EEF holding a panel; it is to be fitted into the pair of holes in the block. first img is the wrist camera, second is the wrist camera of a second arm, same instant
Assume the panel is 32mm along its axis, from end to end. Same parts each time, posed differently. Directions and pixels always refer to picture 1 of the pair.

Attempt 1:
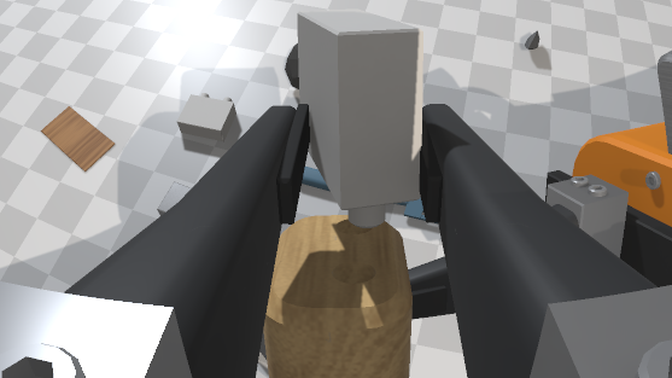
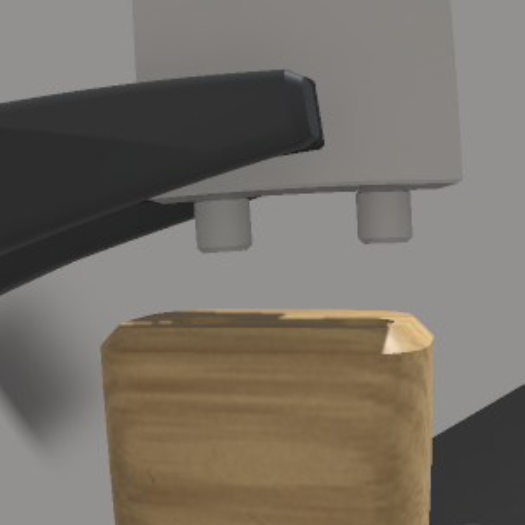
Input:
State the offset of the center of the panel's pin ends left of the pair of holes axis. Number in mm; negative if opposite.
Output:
0
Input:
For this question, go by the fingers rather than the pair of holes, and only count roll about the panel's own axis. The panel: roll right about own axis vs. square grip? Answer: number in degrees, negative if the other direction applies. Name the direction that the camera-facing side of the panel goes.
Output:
16
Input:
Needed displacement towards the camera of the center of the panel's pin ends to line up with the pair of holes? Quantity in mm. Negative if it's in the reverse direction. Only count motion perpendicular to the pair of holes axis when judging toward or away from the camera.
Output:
3

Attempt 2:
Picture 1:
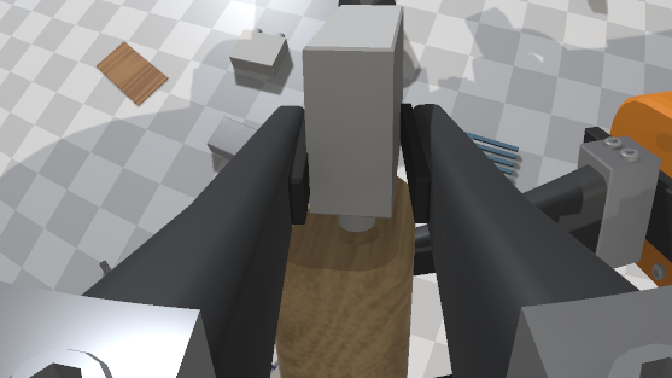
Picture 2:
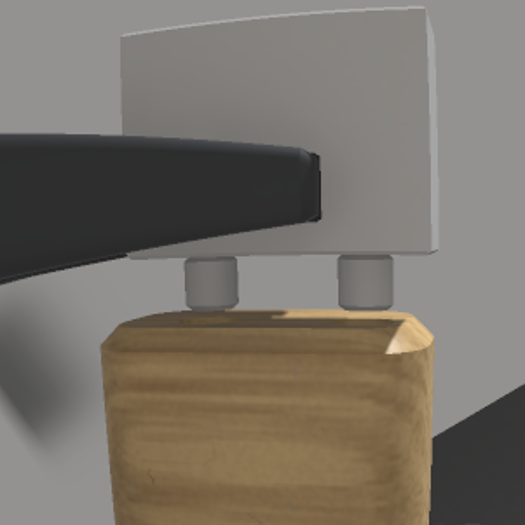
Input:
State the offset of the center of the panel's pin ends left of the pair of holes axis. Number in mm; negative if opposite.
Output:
0
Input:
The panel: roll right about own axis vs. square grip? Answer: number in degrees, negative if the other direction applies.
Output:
-7
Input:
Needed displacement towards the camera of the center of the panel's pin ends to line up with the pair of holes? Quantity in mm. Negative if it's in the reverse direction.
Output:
0

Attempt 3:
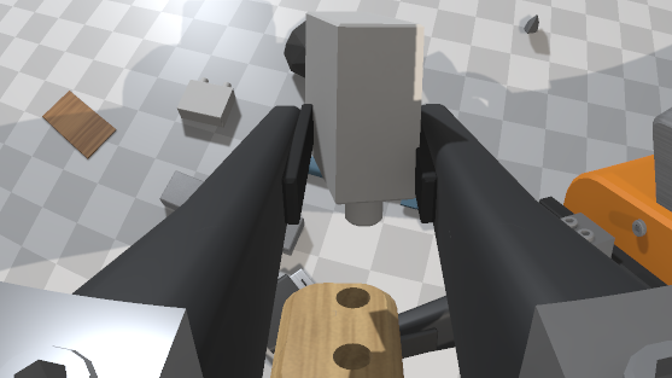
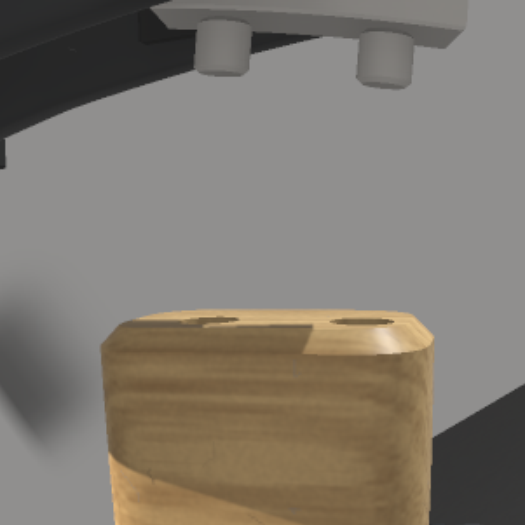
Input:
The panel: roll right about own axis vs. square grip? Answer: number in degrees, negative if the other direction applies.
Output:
13
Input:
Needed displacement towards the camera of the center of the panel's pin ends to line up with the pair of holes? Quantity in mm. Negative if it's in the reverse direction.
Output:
3

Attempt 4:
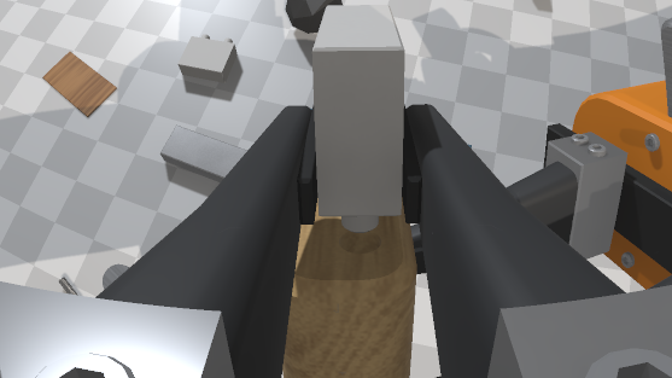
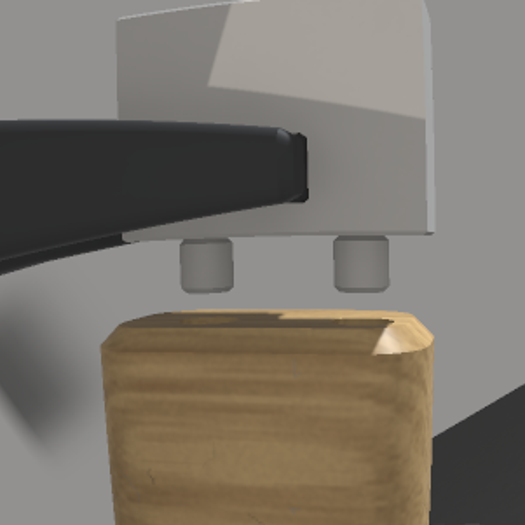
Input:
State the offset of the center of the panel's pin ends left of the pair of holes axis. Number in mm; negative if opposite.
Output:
0
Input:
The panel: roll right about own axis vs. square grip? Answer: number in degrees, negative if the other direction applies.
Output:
0
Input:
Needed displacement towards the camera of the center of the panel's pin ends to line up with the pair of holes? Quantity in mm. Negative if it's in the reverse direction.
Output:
0

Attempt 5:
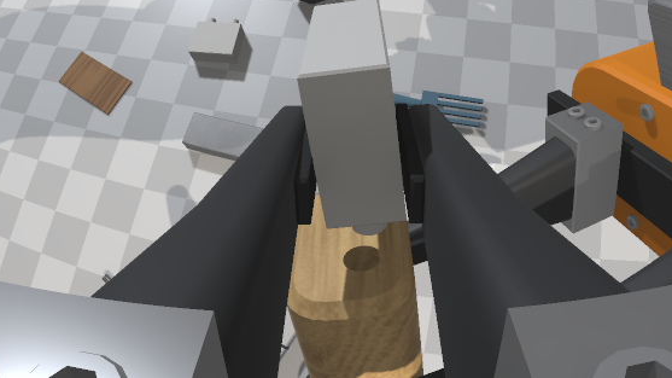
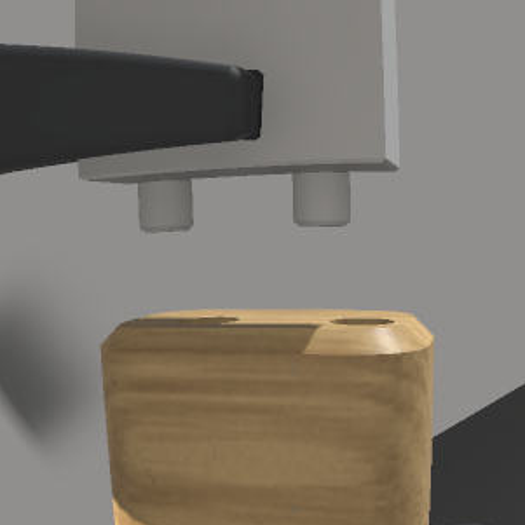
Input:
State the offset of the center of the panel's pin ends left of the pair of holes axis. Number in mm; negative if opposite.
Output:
-2
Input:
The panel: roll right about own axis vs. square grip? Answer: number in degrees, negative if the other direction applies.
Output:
0
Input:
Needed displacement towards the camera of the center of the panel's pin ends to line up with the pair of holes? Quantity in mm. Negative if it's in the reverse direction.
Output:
-4
